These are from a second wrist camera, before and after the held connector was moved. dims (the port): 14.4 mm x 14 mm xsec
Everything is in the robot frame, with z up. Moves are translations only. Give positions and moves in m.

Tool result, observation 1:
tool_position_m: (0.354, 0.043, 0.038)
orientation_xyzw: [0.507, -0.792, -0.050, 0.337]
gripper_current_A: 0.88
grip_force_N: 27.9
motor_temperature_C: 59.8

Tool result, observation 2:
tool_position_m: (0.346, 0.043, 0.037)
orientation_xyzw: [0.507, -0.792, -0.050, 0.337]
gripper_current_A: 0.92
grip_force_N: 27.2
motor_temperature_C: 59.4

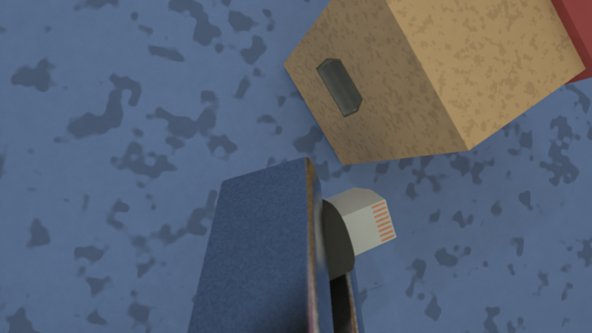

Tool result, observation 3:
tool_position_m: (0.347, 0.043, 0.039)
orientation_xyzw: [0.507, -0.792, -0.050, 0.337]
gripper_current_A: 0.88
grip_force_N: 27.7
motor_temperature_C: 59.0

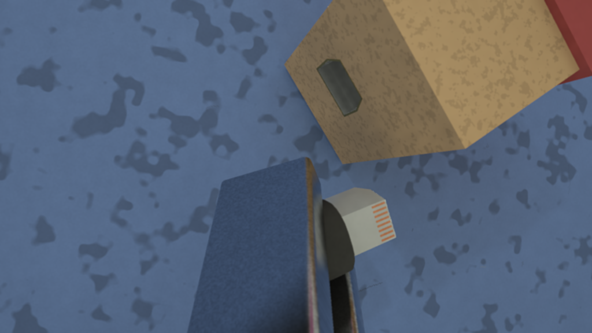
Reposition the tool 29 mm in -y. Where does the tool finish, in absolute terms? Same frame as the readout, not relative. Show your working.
Now at (0.347, 0.043, 0.039)
Move by (0.000, -0.029, 0.000)
x: 0.347 + 0.000 = 0.347
y: 0.043 - 0.029 = 0.014
z: 0.039 + 0.000 = 0.039
So: (0.347, 0.014, 0.039)
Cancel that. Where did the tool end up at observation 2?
(0.346, 0.043, 0.037)
